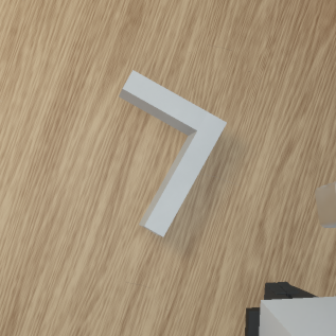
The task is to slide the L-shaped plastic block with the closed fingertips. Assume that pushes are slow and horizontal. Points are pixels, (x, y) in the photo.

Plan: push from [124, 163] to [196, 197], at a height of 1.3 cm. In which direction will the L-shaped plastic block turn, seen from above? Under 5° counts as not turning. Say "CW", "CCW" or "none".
CCW
